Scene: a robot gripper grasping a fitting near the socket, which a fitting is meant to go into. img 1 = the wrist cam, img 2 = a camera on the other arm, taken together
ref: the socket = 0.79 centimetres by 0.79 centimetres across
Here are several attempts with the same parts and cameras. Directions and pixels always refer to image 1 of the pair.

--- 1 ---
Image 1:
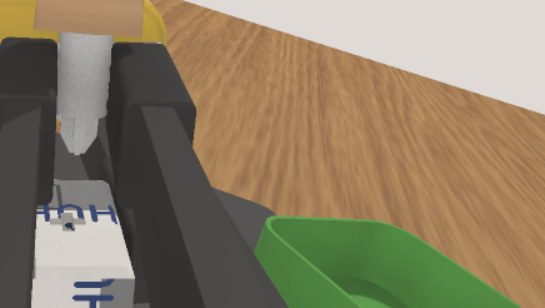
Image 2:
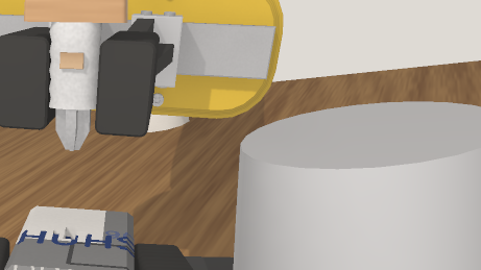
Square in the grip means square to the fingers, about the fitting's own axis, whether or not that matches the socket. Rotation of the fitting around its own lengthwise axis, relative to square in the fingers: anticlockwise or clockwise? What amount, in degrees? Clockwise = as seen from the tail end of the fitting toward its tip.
0°
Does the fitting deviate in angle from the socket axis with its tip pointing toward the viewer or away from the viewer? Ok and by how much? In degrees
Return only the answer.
Away, 1°
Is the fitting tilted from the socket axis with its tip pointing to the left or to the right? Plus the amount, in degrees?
Left, 2°
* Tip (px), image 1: [76, 151]

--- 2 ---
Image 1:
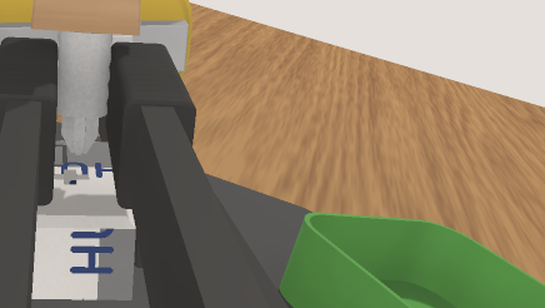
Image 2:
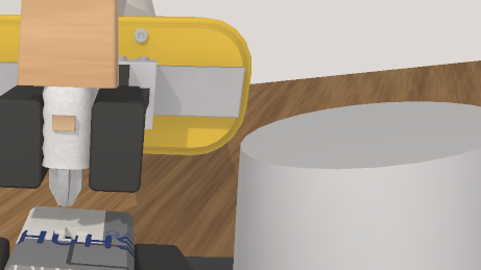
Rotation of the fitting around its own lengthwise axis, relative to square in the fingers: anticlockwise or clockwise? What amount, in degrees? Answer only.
Clockwise, 4°
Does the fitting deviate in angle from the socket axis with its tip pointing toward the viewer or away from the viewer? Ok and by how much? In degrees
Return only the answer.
Away, 2°
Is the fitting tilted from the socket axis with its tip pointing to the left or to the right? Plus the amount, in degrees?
Left, 1°
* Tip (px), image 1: [78, 152]
